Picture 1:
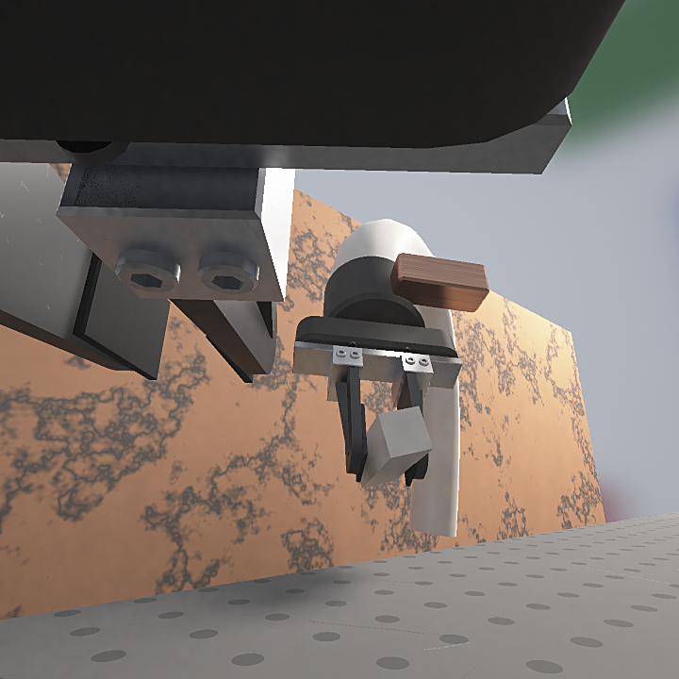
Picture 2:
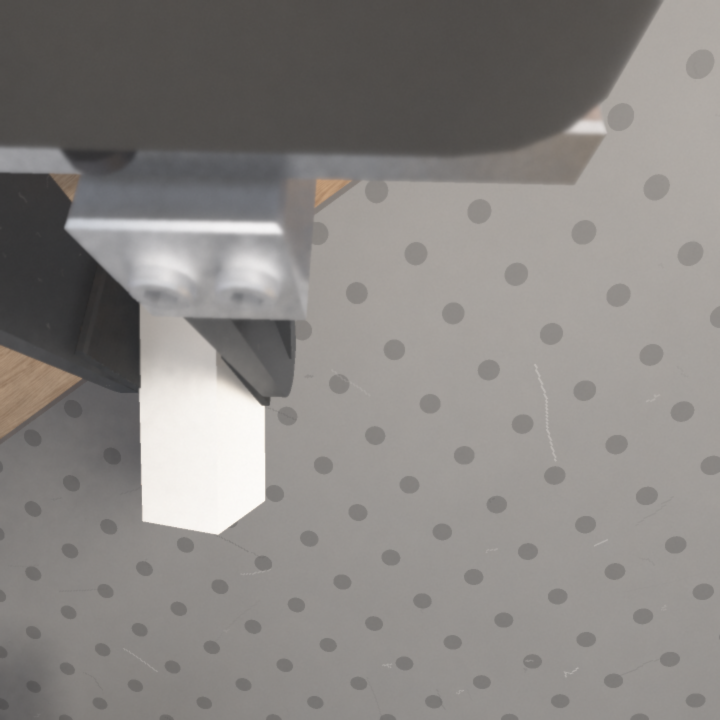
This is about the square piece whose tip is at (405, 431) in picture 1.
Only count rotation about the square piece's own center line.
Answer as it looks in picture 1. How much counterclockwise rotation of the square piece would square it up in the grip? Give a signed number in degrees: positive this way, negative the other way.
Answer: -17
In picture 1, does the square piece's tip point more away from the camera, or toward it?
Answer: toward
